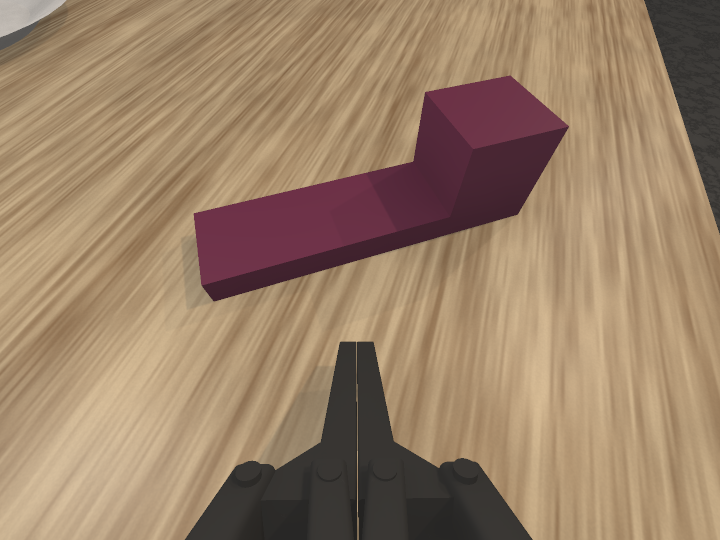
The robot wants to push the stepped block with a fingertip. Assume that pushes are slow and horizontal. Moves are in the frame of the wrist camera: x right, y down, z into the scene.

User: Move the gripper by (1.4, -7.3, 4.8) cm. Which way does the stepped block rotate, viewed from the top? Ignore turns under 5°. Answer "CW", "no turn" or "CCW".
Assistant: CW

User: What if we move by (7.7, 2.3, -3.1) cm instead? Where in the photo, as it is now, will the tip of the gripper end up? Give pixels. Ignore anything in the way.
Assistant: (644, 472)

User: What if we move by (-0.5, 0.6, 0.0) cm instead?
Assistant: (343, 374)

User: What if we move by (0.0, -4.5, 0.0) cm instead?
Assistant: (356, 232)
